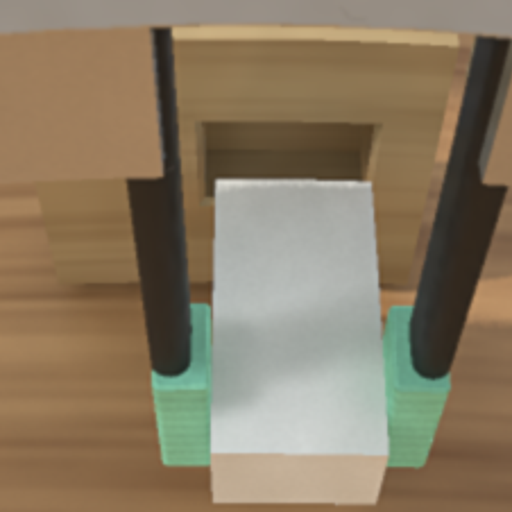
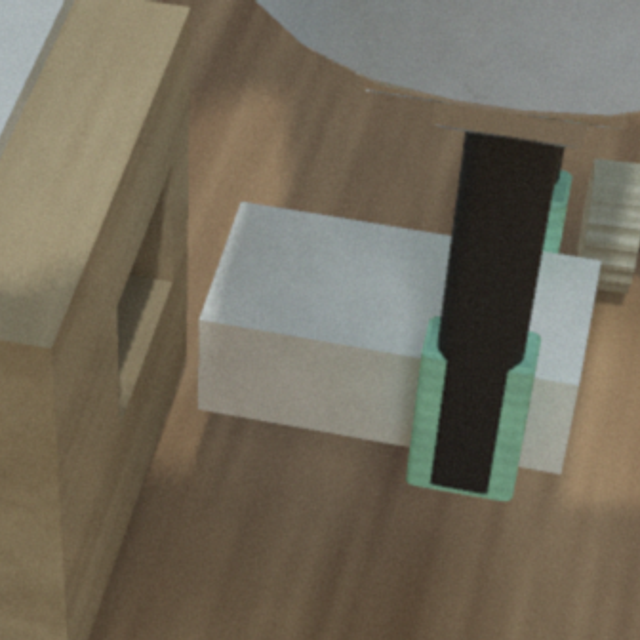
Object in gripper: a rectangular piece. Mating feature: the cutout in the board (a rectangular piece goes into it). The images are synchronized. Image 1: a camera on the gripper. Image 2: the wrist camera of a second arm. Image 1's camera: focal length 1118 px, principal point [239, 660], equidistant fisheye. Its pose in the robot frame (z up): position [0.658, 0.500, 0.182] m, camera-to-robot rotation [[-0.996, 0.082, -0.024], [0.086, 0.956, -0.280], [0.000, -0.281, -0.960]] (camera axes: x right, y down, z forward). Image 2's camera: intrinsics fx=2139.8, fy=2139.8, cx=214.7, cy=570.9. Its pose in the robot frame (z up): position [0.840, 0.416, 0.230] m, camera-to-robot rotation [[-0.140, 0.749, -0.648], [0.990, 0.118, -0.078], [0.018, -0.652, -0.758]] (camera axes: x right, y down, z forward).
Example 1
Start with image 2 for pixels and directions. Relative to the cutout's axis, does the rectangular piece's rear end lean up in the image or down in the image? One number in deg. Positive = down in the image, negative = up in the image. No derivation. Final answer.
0.2
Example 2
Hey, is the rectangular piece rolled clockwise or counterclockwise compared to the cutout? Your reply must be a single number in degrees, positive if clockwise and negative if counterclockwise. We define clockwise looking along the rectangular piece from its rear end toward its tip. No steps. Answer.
0.0
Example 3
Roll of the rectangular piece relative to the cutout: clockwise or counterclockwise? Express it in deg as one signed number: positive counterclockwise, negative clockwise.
0.0
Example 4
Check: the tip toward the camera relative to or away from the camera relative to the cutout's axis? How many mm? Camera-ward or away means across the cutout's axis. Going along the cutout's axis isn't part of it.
Away, 0.7 mm
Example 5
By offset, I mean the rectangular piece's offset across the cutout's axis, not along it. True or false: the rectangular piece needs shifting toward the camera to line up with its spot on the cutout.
True
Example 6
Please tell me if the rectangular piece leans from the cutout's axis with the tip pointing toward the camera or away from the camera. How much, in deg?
Away, 0.3°
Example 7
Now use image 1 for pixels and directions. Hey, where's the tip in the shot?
[291, 212]
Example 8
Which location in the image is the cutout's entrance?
[286, 165]
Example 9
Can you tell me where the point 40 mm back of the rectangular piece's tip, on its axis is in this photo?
[296, 442]
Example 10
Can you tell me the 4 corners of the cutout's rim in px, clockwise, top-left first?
[201, 125], [375, 128], [364, 203], [204, 201]
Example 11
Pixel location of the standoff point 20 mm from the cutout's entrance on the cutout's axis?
[289, 265]
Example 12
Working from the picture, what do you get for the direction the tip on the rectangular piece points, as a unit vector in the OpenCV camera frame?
[0.01, -0.96, 0.28]
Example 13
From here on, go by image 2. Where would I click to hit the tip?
[219, 304]
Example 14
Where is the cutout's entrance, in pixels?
[146, 293]
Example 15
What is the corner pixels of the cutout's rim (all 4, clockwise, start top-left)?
[170, 172], [170, 281], [121, 415], [119, 306]
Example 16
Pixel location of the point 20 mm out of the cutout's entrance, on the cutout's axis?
[302, 319]
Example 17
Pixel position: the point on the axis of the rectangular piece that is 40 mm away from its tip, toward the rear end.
[536, 359]
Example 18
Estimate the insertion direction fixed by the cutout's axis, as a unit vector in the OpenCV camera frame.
[-0.97, -0.18, 0.13]
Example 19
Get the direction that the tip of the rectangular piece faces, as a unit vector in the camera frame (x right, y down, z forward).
[-0.97, -0.18, 0.14]
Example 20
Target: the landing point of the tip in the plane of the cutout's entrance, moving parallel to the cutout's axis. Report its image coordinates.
[147, 292]
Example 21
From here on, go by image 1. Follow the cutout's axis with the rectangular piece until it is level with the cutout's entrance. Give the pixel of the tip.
[290, 166]
